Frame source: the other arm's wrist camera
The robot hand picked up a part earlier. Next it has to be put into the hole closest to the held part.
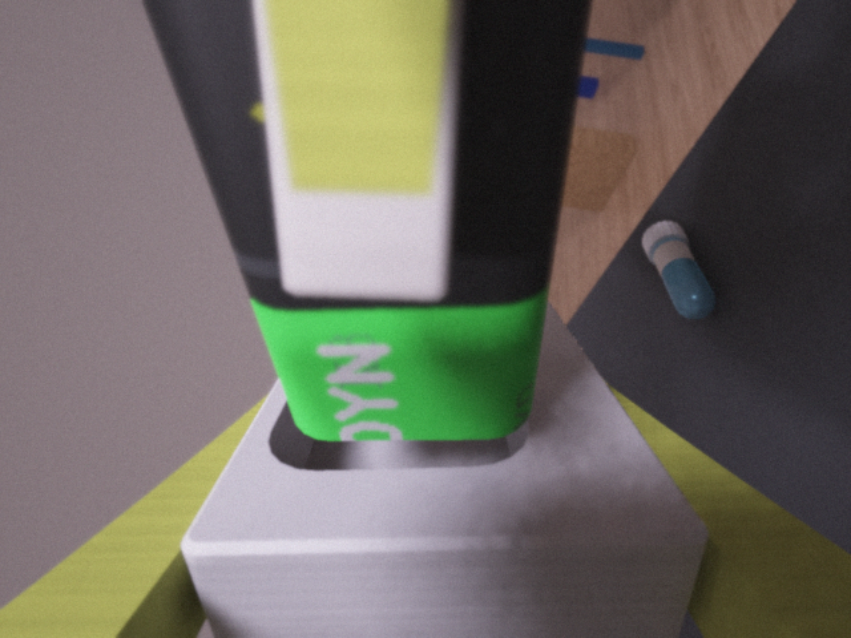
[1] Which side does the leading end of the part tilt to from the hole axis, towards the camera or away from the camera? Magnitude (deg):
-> 15° away
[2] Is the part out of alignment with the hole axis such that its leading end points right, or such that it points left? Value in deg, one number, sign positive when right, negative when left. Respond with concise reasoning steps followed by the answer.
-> Leading end at [414, 352]
10 mm back along its center line: [409, 300]
If it were straight, that would be at [411, 292]
The difference has a component of 2.1 px left
At about 6.96 px/mm, that's 2.1 / 6.96 = 0.3 mm
Its back end leans asin(0.3 / 10) = 2° that way, so its leading end points right
=> 2
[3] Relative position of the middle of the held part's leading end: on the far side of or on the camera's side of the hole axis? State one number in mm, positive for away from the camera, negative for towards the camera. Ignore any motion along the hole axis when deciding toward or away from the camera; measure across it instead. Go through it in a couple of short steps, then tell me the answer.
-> Leading end at [414, 352], hole at [402, 389]
Gap along the axis ≈ 7.4 mm
Pushed straight in, it lands at [416, 393]
Its miss has a component of 5.1 px towards the camera
Scale that way ≈ 3.33 px/mm
Offset = 5.1 / 3.33 = 1.5 mm
=> -1.5
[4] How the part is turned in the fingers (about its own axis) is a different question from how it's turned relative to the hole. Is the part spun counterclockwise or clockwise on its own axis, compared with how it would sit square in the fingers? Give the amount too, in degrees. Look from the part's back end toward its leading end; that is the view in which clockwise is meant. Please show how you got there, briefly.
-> Across its leading end, its midline runs from [310, 354] to [520, 350]
Square in the fingers, that would run from [310, 354] to [520, 350]
So it's rolled about 0°
=> 0°
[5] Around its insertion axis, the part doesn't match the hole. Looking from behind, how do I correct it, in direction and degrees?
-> Counter-clockwise by 2°
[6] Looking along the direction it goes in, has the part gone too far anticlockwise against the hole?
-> No
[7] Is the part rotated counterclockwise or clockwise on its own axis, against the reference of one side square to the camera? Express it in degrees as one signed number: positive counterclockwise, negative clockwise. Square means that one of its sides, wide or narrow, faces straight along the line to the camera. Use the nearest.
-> -6
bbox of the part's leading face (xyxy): [281, 289, 539, 442]
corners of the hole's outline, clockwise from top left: [316, 342], [499, 336], [542, 465], [248, 472]
